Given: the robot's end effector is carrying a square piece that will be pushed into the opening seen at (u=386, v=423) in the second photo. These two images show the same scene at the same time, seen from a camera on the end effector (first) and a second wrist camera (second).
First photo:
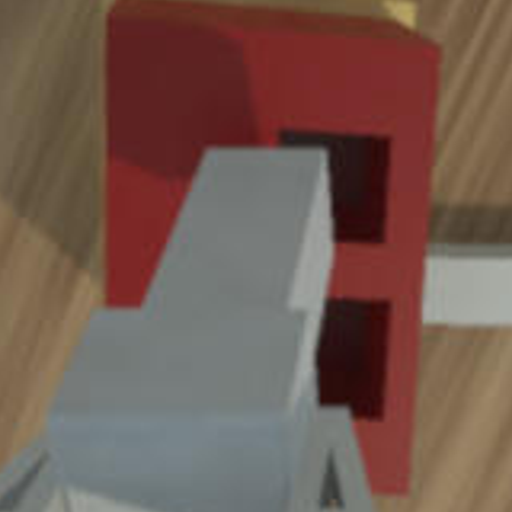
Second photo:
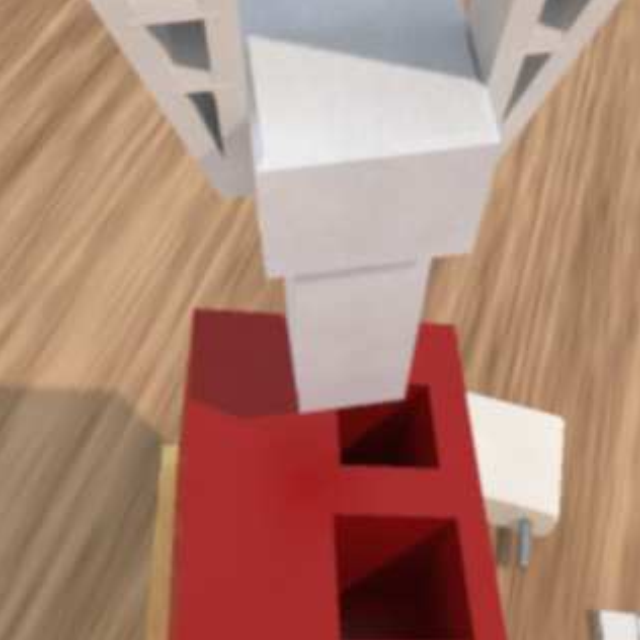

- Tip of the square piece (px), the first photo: x=271, y=203
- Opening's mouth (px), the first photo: x=333, y=188
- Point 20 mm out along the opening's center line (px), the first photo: x=344, y=211
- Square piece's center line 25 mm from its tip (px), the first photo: x=250, y=275
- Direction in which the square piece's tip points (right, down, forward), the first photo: [-0.05, -0.55, 0.83]
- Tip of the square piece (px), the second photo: x=344, y=357
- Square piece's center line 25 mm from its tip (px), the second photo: x=347, y=294
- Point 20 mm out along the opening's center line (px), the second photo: x=408, y=360
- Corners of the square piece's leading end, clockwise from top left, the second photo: x=286, y=317, x=386, y=304, x=403, y=398, x=300, y=412
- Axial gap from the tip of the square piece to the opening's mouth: 19.3 mm
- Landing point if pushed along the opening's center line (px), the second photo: x=326, y=418
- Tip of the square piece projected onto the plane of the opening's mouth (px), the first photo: x=265, y=181

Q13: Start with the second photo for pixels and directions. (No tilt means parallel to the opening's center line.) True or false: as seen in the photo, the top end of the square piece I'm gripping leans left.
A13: True

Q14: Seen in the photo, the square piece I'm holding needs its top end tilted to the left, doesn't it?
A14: No

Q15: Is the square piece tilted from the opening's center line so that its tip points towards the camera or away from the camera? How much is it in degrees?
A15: 16° away

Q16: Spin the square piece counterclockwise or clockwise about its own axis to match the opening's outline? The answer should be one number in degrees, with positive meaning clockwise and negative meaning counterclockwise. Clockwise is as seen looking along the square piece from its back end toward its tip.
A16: 7

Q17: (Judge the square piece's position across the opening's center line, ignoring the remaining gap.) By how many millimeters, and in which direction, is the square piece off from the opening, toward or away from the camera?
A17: 3.3 mm toward the camera

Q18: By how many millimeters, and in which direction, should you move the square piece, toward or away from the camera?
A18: 3.3 mm away from the camera

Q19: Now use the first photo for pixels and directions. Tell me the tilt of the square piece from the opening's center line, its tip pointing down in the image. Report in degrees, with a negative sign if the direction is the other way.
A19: -13

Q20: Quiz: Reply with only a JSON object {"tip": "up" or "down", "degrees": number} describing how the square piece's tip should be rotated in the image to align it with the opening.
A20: {"tip": "down", "degrees": 13}

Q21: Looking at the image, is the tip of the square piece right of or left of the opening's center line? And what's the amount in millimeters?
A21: 11.2 mm left

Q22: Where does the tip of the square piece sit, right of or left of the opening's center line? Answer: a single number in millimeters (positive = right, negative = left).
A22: -11.2
